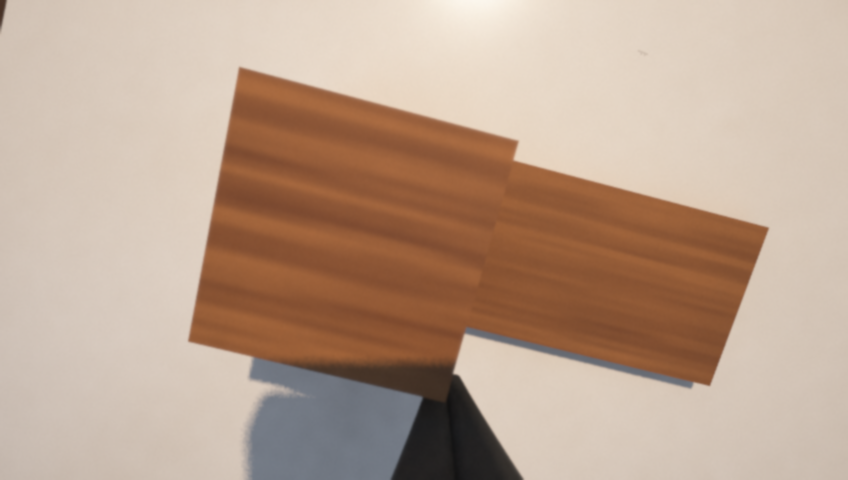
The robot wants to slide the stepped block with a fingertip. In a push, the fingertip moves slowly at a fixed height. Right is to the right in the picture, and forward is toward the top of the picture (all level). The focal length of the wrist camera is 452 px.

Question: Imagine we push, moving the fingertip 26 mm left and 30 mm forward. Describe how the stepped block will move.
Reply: It slides, and turns clockwise by about 15° (seen from above).

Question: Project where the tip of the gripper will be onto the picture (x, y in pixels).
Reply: [354, 294]

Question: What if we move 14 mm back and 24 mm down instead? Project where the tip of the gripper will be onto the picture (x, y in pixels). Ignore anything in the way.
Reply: [441, 398]

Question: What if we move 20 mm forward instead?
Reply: [445, 330]
